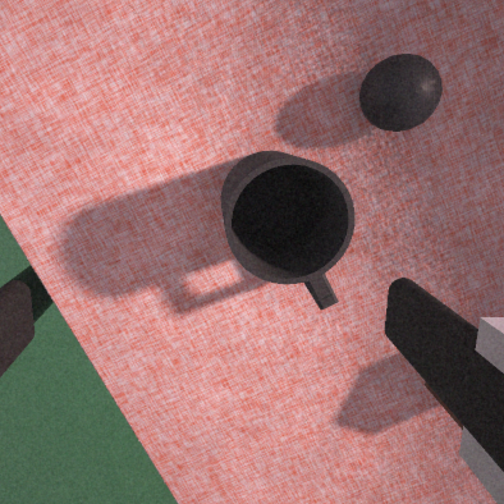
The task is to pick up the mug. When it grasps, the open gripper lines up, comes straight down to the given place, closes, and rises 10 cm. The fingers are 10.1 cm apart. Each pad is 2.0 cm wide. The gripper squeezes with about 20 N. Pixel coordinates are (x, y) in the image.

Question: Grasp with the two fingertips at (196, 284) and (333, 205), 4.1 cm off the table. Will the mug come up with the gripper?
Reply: No.
